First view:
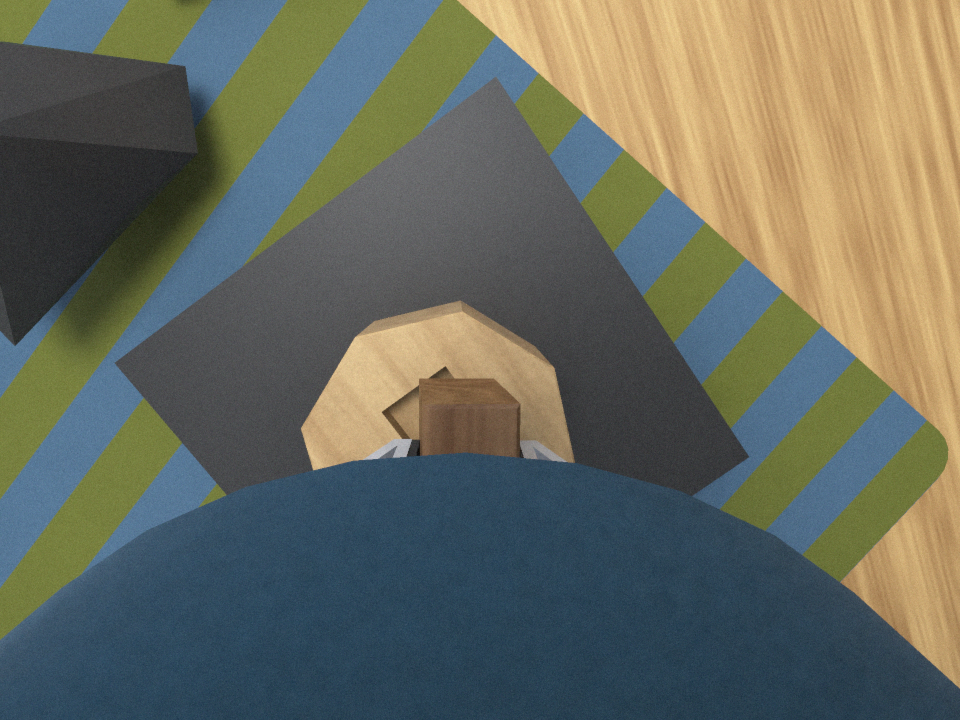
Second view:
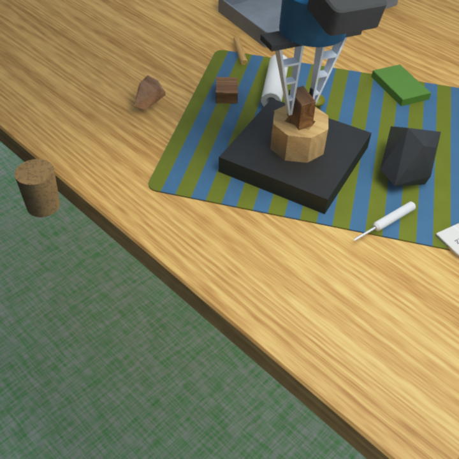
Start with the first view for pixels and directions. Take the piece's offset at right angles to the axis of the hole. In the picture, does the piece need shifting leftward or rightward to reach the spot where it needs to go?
It needs shifting leftward.
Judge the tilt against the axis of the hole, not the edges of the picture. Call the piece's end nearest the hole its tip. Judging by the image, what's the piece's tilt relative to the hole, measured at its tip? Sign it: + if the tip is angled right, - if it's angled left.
-4°
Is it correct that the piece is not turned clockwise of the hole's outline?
No
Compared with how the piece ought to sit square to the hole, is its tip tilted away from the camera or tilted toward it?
Away from the camera
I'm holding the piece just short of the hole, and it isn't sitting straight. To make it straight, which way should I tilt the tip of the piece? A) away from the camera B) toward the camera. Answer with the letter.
B
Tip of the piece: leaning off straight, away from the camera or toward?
Away
